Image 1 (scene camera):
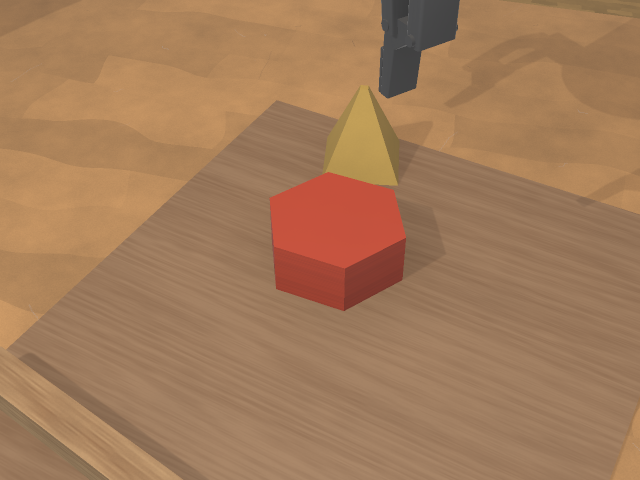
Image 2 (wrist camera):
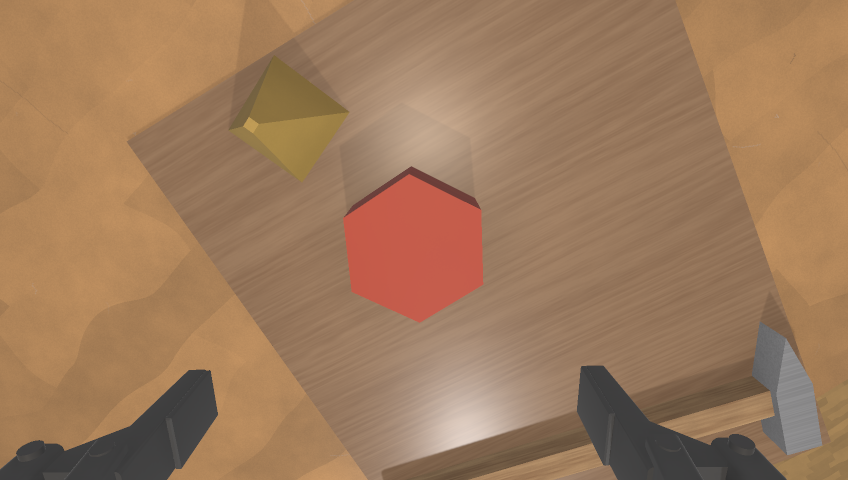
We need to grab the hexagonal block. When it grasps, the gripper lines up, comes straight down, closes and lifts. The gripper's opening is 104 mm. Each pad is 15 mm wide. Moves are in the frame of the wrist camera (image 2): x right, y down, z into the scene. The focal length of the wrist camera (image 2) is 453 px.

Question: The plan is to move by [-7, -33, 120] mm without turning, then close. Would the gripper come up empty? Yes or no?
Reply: No

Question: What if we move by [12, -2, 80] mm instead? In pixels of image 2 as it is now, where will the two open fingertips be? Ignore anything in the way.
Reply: [319, 329] and [544, 326]
